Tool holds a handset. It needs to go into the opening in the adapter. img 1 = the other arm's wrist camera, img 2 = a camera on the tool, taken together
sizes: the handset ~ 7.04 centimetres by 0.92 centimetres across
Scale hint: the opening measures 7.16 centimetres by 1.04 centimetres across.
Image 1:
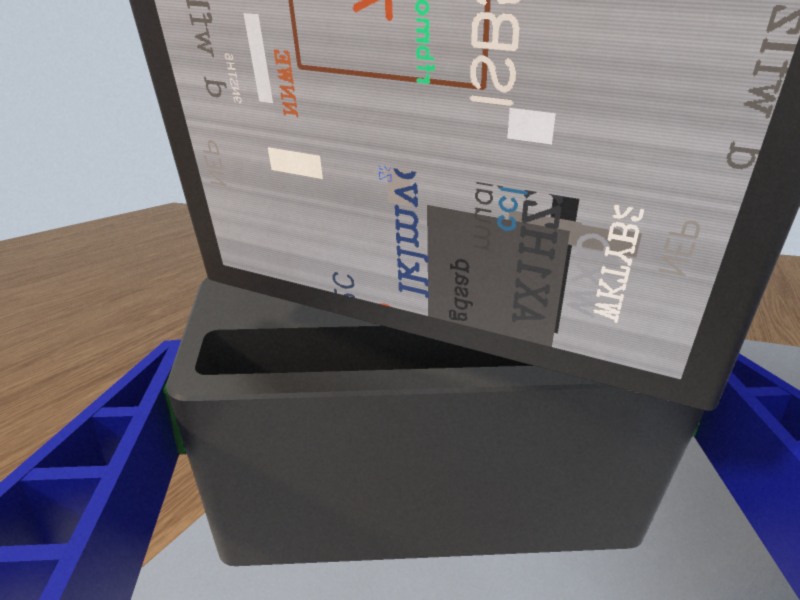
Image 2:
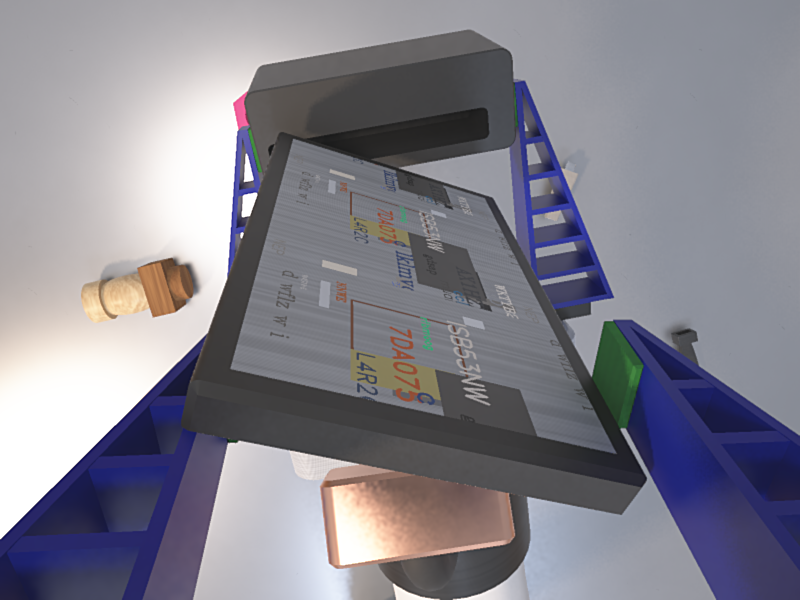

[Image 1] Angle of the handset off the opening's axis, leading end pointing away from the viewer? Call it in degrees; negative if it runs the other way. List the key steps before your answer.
Leading end at (434, 322)
30 mm back along its center line: (434, 107)
If it were straight, that would be at (448, 106)
The difference has a component of 0.5 px toward the viewer
At about 3.44 px/mm, that's 0.5 / 3.44 = 0.1 mm
Its rear end leans asin(0.1 / 30) = 0° that way
Answer: 0
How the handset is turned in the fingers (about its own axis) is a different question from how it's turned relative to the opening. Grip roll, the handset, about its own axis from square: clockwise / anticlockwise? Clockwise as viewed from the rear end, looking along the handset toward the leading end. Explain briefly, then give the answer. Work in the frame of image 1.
Across its leading end, its midline runs from (231, 271) to (702, 390)
Square in the fingers, that would run from (196, 313) to (693, 332)
So it's rolled about 18° clockwise
Answer: clockwise
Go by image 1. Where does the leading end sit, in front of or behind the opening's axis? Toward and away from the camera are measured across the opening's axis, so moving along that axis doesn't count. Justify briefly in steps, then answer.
Image 1: leading end at (434, 322), opening at (428, 345)
Image 2: leading end at (386, 178), opening at (380, 141)
Let g be the gap along the axis, d the offset away from image 1's camera, and s the offset to the right in image 1
s ≈ 0.7 mm
In image 1 it looks 3.2 mm out along the axis: 0.74 g + 0.67 d = 3.2
In image 2 it looks 11.1 mm out along the axis: 0.29 g - 0.91 d + 0.29 s = 11.1
Solving: g = 11.8 mm, d = -8.2 mm
Answer: in front
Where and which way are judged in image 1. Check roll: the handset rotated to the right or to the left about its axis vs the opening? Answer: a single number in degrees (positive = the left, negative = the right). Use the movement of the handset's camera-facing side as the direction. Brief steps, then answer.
Across its leading end, its midline runs from (231, 271) to (702, 390)
Matched to the opening, that would run from (185, 338) to (679, 306)
So it's rolled about 27° to the left
Answer: 27
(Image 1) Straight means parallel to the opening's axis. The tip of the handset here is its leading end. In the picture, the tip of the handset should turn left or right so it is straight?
left
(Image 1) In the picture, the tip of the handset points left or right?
right
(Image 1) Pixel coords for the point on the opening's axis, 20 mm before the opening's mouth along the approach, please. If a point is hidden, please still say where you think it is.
(434, 238)
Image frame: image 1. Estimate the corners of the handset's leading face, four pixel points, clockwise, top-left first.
(218, 282), (243, 260), (704, 372), (701, 409)
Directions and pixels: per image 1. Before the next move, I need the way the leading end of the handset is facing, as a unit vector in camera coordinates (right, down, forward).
[0.04, 0.79, 0.62]
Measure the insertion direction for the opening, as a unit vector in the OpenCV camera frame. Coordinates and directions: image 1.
[-0.02, 0.79, 0.62]
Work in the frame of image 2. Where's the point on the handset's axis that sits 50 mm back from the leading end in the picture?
(397, 247)
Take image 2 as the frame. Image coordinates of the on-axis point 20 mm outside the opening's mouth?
(386, 160)
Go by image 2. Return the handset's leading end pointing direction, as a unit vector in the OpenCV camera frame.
[-0.07, -0.51, 0.86]
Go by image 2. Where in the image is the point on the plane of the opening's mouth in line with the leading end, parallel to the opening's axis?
(383, 166)
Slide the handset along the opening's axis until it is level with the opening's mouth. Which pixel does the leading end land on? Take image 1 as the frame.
(430, 383)
